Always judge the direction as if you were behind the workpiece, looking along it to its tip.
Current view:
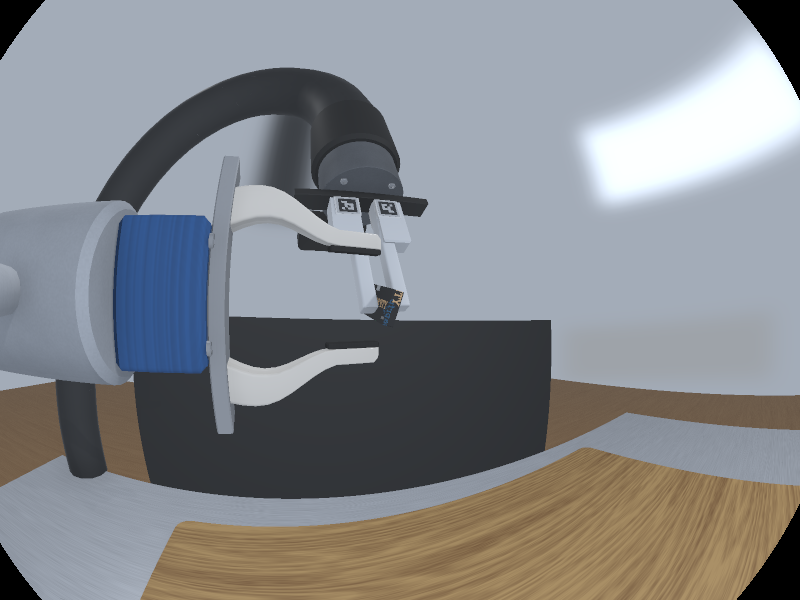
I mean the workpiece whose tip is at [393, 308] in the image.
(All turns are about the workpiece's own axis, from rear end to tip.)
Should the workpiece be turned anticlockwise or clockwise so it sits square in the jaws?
clockwise
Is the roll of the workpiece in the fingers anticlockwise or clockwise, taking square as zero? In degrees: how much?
anticlockwise, 17.8°
